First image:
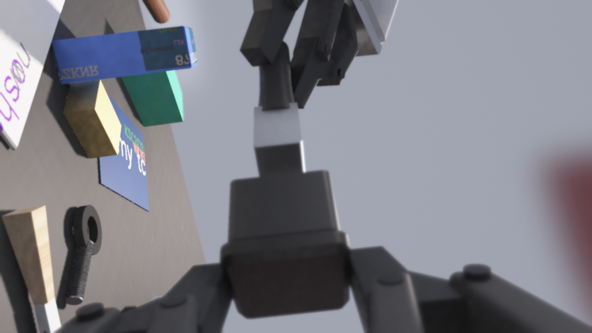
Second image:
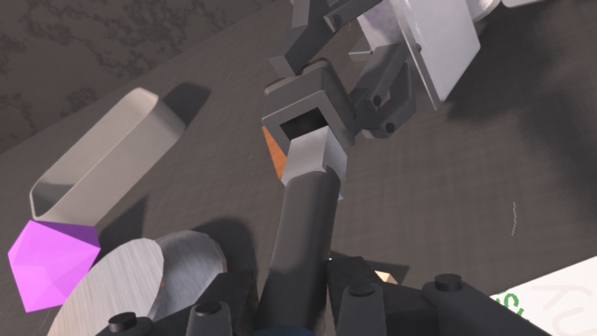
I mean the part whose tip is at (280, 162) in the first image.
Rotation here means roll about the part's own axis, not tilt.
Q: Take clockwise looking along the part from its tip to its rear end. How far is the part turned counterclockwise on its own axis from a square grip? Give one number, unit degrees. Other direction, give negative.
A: -24
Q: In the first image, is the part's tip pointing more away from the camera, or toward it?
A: toward
